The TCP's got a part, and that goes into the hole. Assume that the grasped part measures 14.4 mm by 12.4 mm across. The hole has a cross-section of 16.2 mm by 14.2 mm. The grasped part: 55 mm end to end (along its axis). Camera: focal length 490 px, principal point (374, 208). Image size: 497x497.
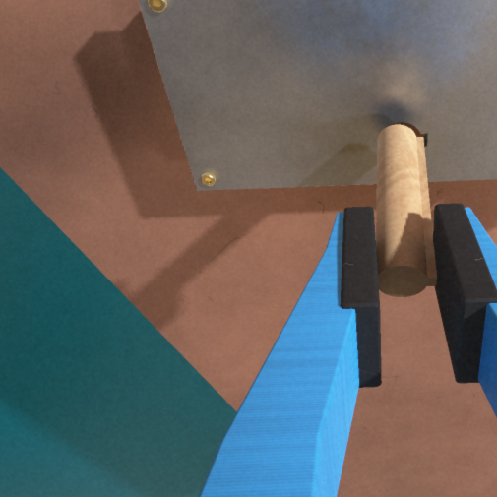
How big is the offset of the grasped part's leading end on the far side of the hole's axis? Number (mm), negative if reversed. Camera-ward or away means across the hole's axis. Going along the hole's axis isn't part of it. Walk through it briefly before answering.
Tip at (397, 140), hole at (400, 140)
Gap along the axis ≈ 8.1 mm
Pushed straight in, it lands at (395, 128)
Its miss has a component of 13.6 px to the near side
Scale that way ≈ 2.62 px/mm
Offset = 13.6 / 2.62 = 5.2 mm
Final answer: -5.2

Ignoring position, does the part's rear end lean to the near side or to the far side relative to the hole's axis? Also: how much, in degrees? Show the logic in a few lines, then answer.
If it were straight, the part would be seen about 31° from end-on
It's seen about 37° from end-on
Its rear end leans 37 - 31 = 6° to the far side, so its tip points to the near side
Final answer: Far side, 6 deg

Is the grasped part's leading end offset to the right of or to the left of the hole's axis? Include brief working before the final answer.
Tip at (397, 140), hole at (400, 140)
Gap along the axis ≈ 8.1 mm
Pushed straight in, it lands at (395, 128)
Its miss has a component of 3.4 px left
Scale that way ≈ 3.02 px/mm
Offset = 3.4 / 3.02 = 1.1 mm
Final answer: Left

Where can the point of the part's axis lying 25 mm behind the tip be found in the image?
(398, 195)

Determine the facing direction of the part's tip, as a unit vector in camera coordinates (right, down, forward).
[0.01, -0.70, 0.71]

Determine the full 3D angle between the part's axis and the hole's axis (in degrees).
6 deg
